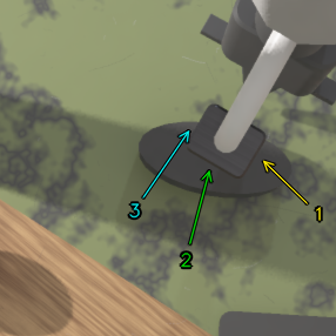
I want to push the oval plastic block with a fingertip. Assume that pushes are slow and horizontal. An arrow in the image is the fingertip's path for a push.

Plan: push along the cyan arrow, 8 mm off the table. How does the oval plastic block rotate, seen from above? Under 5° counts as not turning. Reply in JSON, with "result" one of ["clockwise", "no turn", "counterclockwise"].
{"result": "clockwise"}
